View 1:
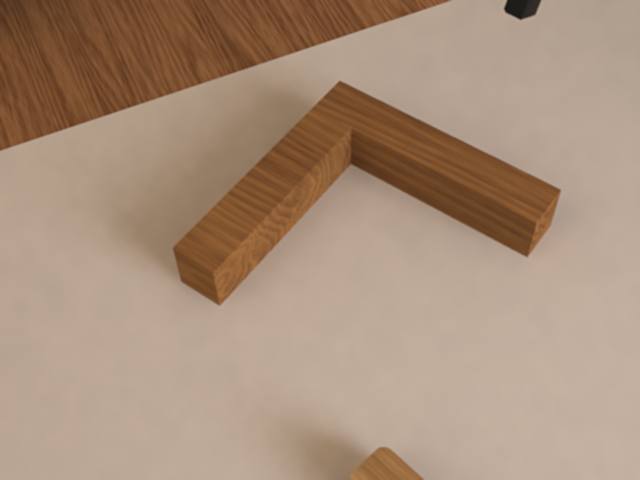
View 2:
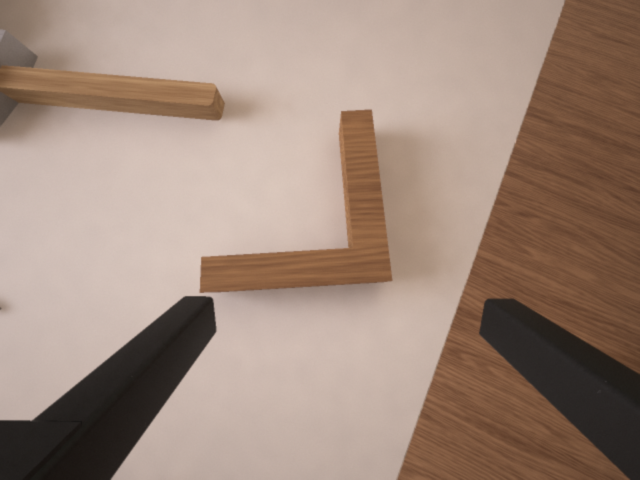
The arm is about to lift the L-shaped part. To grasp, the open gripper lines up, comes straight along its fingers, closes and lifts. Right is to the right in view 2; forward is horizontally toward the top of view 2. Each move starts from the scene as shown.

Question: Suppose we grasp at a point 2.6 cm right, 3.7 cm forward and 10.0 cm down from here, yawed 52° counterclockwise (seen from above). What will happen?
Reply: It slips out as the fingers close.

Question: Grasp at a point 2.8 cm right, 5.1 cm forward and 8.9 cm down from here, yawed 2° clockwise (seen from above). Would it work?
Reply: No

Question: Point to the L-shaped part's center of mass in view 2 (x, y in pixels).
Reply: (327, 228)

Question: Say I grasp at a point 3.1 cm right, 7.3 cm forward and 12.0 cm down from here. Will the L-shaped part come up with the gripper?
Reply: Yes

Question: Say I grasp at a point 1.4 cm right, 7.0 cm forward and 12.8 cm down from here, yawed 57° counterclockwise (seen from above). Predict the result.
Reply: A finger hits the L-shaped part on the way in.

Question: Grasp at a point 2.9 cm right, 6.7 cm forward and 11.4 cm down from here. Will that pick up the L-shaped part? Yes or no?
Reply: Yes

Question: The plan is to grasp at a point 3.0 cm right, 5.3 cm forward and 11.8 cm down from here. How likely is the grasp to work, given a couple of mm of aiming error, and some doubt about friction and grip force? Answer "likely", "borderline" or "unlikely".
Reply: unlikely

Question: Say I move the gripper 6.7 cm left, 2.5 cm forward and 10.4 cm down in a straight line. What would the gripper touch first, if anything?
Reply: The L-shaped part

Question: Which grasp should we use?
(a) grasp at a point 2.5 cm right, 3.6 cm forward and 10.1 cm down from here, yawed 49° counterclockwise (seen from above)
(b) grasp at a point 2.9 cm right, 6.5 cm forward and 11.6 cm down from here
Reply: (b)

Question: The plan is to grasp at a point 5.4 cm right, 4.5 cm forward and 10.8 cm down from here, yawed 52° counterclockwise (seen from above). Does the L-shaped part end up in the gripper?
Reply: No
